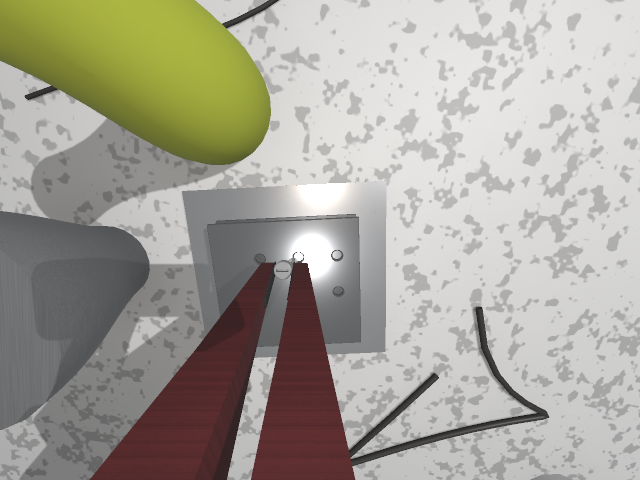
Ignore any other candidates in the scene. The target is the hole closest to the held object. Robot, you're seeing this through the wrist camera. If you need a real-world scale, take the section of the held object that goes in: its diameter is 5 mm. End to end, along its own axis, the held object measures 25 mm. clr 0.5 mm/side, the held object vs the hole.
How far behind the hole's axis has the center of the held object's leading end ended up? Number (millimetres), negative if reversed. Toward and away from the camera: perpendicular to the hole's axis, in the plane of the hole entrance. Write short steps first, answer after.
Tip at (293, 261), hole at (298, 257)
Gap along the axis ≈ 8.2 mm
Pushed straight in, it lands at (294, 257)
Its miss has a component of 1.1 px away from the viewer
Scale that way ≈ 1.52 px/mm
Offset = 1.1 / 1.52 = 0.7 mm
Answer: 0.7
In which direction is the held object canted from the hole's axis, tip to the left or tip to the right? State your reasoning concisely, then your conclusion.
Tip at (293, 261)
20 mm back along its center line: (284, 268)
If it were straight, that would be at (289, 273)
The difference has a component of 5.9 px to the left
At about 1.91 px/mm, that's 5.9 / 1.91 = 3.1 mm
Its tail end leans asin(3.1 / 20) = 9° that way, so its tip points to the right
Answer: right
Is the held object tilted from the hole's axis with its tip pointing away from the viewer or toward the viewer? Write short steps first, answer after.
Tip at (293, 261)
20 mm back along its center line: (284, 268)
If it were straight, that would be at (289, 273)
The difference has a component of 2.5 px toward the viewer
At about 1.8 px/mm, that's 2.5 / 1.8 = 1.4 mm
Its tail end leans asin(1.4 / 20) = 4° that way, so its tip points away from the viewer
Answer: away
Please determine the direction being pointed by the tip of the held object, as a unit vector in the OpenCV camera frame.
[0.13, -0.10, 0.99]
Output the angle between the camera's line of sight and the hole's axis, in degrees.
17°
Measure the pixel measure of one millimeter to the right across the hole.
1.6
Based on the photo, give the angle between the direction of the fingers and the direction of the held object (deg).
23°
